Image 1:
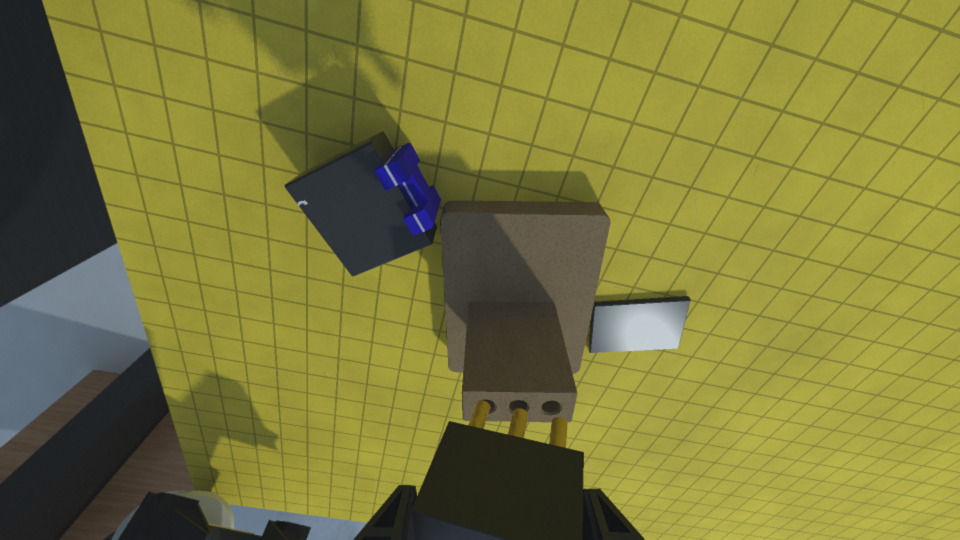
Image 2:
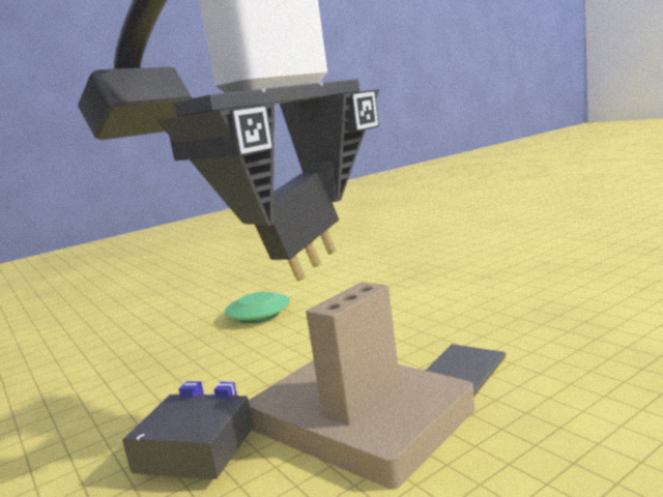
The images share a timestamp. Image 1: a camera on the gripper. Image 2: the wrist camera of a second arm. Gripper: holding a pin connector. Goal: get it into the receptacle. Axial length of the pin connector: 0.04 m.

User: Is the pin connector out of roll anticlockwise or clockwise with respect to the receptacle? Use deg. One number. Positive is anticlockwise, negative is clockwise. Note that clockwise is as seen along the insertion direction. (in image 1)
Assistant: 0
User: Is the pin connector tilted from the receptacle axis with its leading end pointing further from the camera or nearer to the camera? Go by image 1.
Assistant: Further
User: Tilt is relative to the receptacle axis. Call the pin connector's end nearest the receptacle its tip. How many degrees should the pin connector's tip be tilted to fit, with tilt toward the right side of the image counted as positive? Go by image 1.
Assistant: -13°
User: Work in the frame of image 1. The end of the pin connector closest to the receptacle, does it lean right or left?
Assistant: It leans right.
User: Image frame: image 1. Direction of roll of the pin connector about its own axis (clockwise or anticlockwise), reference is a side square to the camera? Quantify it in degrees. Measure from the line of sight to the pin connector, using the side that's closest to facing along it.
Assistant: 5 deg anticlockwise
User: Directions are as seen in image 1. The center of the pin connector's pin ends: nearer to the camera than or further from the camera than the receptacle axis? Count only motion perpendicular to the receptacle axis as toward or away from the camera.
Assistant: Nearer
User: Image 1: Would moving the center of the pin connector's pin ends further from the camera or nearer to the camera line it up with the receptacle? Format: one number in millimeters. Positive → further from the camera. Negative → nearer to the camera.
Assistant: 16
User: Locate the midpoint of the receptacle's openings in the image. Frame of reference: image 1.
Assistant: (518, 407)
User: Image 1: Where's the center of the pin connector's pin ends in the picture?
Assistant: (520, 414)
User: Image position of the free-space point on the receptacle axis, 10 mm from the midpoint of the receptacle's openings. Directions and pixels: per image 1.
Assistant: (520, 431)
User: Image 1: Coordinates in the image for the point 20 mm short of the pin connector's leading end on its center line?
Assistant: (508, 471)
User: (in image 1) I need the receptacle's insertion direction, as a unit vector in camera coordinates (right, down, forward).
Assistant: [0.02, -0.53, 0.85]
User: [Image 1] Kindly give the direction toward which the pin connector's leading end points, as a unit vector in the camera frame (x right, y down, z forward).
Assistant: [0.25, -0.43, 0.86]
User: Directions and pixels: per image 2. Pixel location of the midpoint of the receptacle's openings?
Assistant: (348, 297)
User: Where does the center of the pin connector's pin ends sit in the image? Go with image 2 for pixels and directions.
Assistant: (317, 265)
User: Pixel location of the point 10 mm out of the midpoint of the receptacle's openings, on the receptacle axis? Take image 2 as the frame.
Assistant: (345, 276)
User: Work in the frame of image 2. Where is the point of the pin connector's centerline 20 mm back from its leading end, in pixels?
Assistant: (300, 227)
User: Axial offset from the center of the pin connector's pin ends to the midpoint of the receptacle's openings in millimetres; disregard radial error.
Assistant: 15 mm
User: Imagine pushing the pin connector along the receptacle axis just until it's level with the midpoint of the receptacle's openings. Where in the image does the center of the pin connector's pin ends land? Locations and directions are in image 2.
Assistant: (321, 294)
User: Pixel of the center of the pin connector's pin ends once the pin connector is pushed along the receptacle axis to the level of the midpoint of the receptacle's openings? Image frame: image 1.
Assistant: (517, 377)
